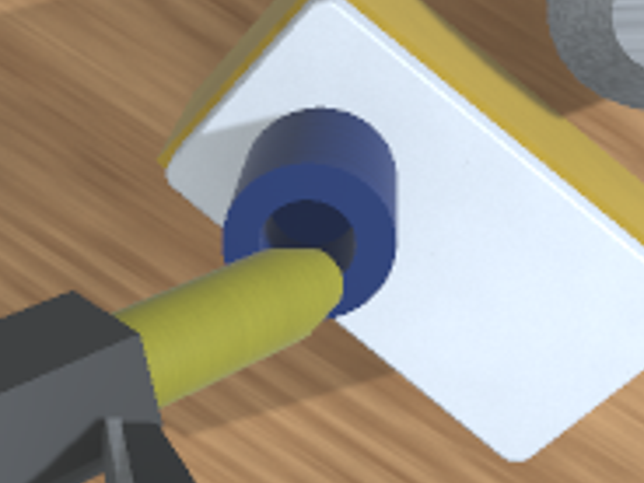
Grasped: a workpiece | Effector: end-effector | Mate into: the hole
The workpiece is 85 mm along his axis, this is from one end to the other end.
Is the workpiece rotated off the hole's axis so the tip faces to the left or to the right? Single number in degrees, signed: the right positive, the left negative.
33.8
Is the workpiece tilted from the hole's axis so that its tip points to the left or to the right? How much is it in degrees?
33.8° right
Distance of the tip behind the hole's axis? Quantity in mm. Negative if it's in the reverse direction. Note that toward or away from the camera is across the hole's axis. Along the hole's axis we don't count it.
2.3
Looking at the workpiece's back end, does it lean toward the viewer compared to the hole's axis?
no
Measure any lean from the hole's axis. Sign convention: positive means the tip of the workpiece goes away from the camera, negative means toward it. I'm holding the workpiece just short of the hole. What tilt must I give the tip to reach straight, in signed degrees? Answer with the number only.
3.2
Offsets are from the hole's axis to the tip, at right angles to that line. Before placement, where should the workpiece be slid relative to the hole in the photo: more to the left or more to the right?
It should be slid more to the left.
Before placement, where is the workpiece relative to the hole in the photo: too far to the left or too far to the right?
It's too far to the right.
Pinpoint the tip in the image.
(316, 279)
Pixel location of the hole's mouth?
(307, 244)
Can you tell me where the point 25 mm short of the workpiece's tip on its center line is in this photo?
(213, 325)
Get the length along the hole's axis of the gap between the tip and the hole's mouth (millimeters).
9.1
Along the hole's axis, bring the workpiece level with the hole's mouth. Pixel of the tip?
(319, 258)
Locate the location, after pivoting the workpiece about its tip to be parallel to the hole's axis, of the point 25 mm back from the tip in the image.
(306, 346)
